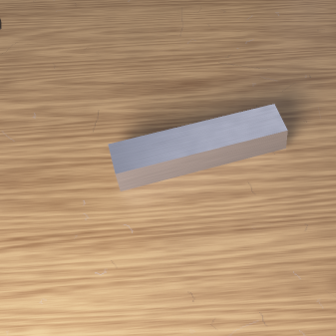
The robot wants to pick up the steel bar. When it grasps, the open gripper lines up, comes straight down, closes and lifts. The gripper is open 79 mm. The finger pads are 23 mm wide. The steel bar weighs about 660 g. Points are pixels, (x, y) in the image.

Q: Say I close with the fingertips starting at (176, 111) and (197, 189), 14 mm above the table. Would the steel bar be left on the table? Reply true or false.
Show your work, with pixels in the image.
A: Way in: clear.
The fingers overlap it by 7 mm from their tips.
Width at the pads: 30 mm
Once gripped, the pads press on it head-on.
Weight: about 660 g
Center of mass: (199, 146), 11 mm horizontally from the middle of where it's gripped
The pads can hold that.
Answer: false
